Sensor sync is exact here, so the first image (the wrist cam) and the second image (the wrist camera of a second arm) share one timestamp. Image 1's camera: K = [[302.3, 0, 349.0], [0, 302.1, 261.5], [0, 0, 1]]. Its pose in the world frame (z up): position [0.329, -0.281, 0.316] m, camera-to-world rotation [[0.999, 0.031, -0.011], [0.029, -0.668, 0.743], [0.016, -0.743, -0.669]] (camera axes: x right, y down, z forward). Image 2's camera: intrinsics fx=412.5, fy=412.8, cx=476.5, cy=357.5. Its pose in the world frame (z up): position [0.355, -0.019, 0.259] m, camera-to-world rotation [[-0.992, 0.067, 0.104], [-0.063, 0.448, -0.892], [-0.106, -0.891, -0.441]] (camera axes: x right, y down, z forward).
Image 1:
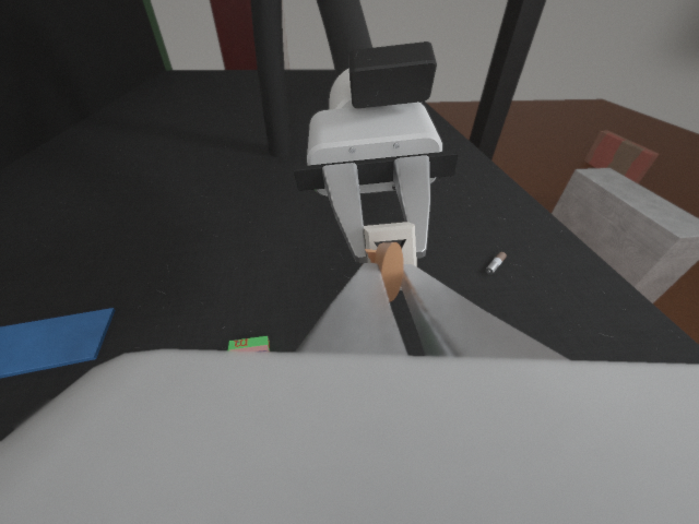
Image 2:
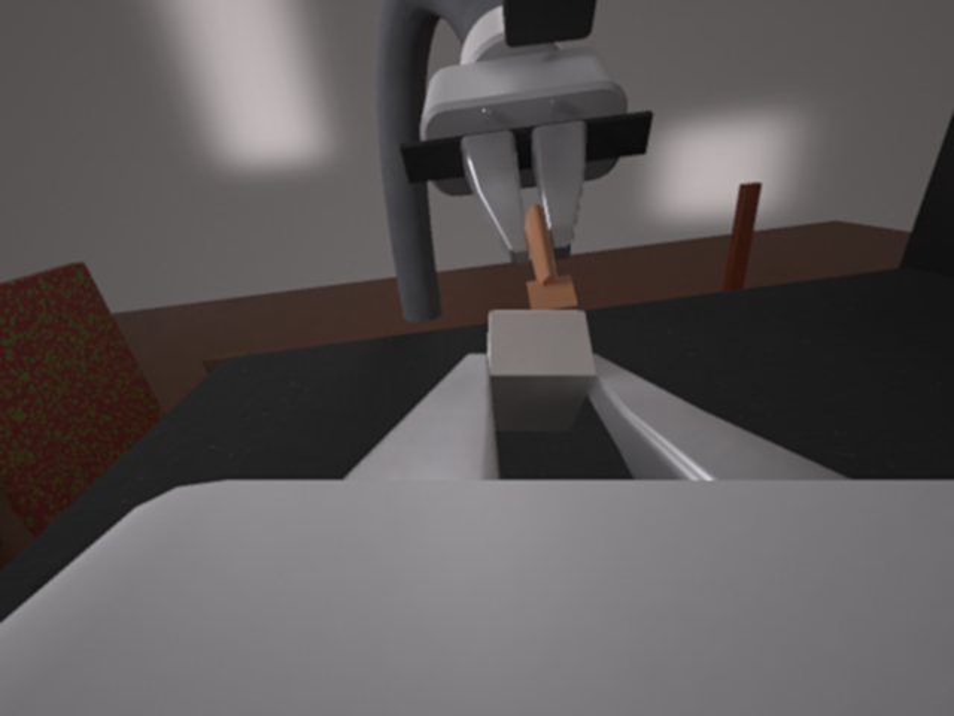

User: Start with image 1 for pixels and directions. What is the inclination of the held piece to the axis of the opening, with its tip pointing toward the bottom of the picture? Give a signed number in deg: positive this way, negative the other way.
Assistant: 3
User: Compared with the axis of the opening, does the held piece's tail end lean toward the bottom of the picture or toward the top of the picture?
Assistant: up
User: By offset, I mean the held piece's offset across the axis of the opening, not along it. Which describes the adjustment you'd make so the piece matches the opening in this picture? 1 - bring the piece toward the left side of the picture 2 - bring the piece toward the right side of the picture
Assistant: 2
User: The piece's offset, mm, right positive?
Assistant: -8.2 mm
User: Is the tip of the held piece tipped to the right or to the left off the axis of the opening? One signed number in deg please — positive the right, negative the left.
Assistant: -4
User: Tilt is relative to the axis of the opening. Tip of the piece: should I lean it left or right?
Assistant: Right.
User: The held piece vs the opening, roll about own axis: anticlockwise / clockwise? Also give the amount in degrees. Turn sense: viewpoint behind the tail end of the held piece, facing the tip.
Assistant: 10° clockwise
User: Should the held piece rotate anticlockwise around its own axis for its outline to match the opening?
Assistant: yes
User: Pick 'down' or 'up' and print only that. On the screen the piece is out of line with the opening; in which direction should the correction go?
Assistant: up
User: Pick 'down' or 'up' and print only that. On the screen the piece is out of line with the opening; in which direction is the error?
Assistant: down
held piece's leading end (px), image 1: (377, 258)
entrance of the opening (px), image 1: (390, 249)
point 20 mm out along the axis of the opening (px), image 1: (395, 256)
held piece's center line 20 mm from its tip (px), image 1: (383, 263)
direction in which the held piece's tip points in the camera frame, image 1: [-0.05, -0.15, 0.99]
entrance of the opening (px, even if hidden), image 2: (532, 332)
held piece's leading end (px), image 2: (554, 316)
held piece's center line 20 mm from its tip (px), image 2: (545, 272)
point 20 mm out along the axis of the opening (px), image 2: (528, 286)
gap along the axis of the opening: 8.6 mm
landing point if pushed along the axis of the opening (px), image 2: (557, 336)
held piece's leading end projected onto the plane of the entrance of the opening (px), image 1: (376, 255)
